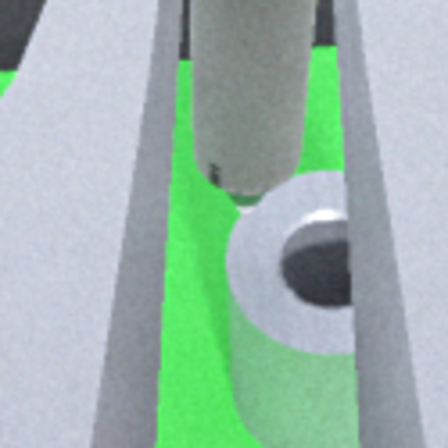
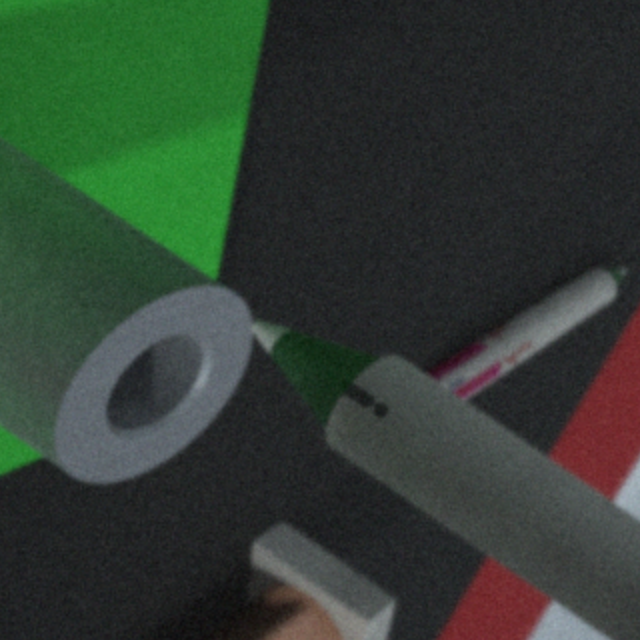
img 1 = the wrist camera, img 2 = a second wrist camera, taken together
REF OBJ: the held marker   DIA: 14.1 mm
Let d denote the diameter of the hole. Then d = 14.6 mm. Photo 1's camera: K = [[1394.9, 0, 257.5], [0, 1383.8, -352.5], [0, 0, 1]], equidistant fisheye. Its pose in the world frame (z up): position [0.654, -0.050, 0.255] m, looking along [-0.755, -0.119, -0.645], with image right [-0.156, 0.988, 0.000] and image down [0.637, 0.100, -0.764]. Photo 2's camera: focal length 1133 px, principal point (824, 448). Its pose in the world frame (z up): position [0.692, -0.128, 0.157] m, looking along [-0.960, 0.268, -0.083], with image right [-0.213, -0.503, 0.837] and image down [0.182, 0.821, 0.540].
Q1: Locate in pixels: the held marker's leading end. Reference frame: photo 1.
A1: (245, 209)
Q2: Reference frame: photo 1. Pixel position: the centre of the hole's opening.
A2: (331, 259)
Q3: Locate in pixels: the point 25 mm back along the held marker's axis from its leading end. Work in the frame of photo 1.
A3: (248, 120)
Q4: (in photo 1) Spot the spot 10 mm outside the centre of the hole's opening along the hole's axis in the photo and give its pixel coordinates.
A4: (334, 230)
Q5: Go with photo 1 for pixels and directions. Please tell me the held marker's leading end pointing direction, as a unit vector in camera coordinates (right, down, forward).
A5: [-0.02, 0.77, 0.64]
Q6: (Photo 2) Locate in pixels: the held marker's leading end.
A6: (255, 325)
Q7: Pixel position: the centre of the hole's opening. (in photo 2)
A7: (161, 385)
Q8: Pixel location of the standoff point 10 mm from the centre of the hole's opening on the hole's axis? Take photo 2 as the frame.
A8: (223, 427)
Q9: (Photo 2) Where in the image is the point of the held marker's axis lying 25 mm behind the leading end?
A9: (413, 434)
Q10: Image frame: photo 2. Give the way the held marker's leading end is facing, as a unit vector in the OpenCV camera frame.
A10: [-0.83, -0.56, 0.06]
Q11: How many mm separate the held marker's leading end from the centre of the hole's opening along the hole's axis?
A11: 6.4 mm
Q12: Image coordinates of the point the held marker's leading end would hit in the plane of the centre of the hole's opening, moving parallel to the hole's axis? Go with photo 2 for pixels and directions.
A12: (215, 298)
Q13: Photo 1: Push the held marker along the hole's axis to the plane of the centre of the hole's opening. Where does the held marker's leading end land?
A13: (245, 228)
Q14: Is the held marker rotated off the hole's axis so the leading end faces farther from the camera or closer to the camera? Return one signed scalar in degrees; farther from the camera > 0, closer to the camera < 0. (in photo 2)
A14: -1
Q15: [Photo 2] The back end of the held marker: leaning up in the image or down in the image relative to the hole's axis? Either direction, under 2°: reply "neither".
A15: neither
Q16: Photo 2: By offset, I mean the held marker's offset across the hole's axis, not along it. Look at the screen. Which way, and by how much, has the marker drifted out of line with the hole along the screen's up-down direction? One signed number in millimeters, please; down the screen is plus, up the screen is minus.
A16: -12.8 mm
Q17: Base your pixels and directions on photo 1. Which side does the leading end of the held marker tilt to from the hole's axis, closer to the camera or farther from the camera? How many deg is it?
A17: 1° closer
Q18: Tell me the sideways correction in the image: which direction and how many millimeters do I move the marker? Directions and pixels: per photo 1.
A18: Right, 12.4 mm
